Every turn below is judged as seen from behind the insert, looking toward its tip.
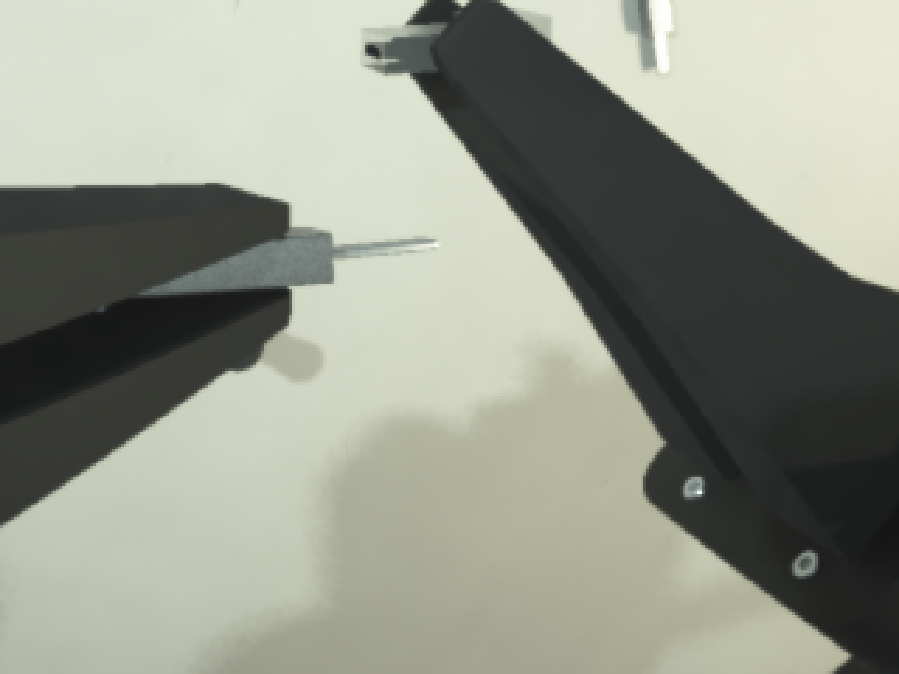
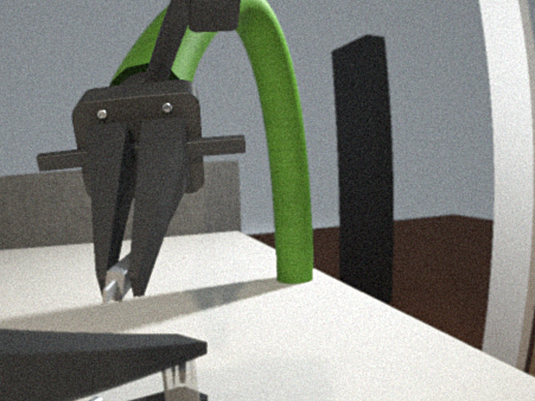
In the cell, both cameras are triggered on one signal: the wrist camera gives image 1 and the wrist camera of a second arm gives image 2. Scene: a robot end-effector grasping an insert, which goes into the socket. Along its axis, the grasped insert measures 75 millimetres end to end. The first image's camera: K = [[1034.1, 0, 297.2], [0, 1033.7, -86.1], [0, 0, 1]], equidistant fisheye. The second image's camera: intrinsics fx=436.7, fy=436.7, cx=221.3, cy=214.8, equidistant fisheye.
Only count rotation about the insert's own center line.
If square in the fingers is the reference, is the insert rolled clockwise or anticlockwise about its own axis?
anticlockwise

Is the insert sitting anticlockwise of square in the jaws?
yes
